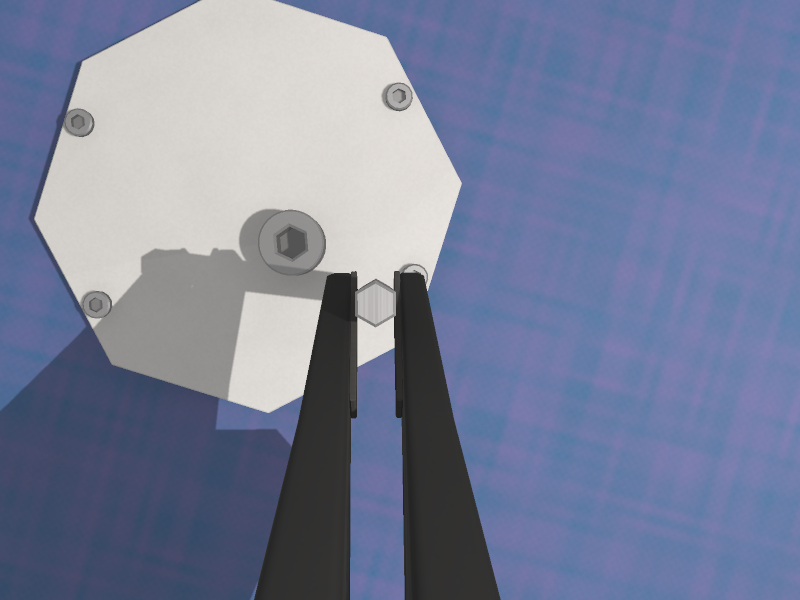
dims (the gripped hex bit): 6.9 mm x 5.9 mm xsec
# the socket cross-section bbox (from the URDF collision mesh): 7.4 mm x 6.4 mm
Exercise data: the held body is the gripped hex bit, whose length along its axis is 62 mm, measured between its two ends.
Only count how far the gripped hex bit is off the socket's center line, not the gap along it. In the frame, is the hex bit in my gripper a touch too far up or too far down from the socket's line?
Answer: down
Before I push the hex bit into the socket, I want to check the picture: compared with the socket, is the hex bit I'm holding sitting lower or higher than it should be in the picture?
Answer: lower
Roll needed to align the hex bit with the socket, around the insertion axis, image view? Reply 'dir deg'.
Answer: ccw 5
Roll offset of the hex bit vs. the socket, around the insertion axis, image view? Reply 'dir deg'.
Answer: cw 5
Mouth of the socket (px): [290, 242]
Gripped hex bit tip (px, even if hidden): [376, 294]
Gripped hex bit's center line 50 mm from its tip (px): [375, 301]
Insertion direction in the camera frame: [-0.03, -0.03, 1.00]
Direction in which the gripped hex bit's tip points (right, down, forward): [-0.03, -0.03, 1.00]
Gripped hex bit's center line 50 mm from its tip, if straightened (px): [375, 301]
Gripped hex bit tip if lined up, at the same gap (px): [287, 241]
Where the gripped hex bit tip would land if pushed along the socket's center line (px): [376, 293]
